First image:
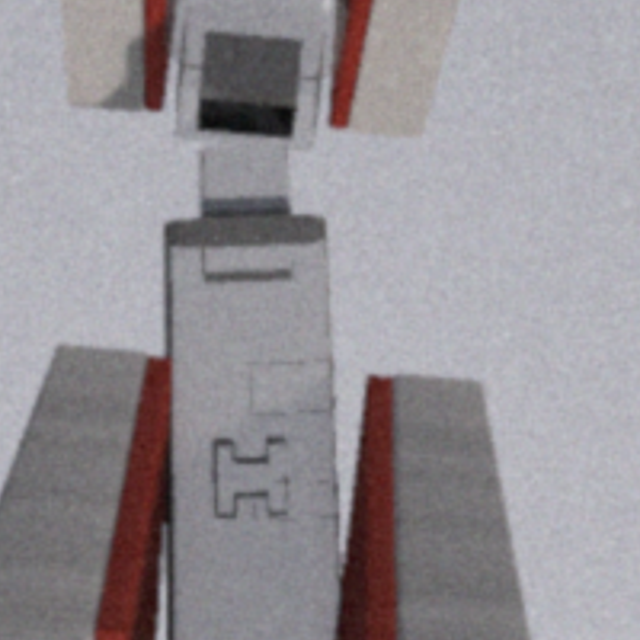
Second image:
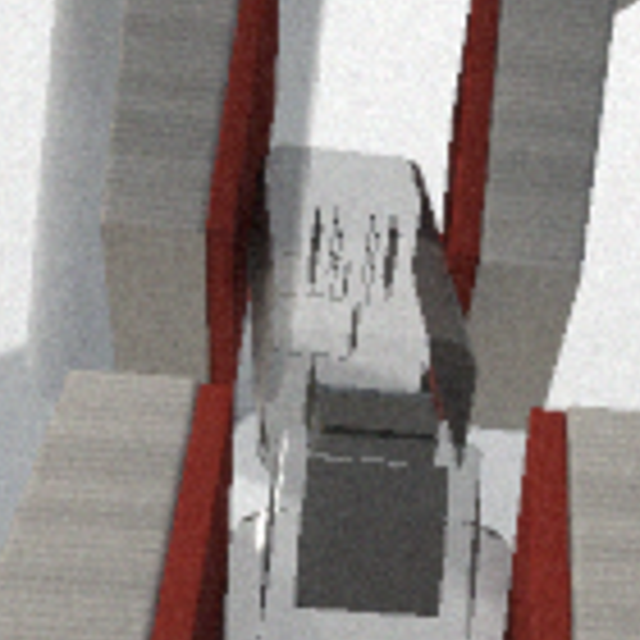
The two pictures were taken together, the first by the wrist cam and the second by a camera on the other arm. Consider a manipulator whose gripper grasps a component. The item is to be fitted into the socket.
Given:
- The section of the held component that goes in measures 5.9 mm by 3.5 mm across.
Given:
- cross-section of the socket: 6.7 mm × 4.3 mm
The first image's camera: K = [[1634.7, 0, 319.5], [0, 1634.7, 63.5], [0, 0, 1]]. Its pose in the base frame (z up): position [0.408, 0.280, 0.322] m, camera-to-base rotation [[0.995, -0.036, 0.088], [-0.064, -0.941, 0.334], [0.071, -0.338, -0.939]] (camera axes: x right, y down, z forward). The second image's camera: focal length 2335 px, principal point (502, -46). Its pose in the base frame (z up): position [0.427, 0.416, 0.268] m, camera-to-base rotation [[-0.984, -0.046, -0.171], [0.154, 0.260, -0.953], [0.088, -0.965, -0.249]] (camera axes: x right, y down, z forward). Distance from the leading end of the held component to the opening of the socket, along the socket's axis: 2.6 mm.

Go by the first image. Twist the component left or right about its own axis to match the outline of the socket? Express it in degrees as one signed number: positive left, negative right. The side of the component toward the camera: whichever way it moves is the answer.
-4.8

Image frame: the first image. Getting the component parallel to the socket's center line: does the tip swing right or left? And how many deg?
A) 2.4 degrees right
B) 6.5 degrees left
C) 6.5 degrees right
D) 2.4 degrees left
C

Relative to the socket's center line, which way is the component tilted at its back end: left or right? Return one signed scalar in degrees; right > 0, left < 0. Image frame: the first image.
6.5

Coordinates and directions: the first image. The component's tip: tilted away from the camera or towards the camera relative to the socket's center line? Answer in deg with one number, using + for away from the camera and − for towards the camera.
-13.7
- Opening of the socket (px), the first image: (246, 119)
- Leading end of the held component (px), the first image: (244, 152)
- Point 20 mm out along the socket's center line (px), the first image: (220, 393)
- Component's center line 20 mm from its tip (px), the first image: (251, 452)
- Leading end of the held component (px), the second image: (376, 460)
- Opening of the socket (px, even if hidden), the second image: (375, 496)
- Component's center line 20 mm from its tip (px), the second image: (349, 300)
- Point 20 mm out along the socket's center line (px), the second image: (394, 256)
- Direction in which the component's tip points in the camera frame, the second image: [0.13, 0.25, -0.96]
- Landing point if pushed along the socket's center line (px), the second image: (373, 496)
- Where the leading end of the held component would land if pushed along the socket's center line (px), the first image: (247, 119)
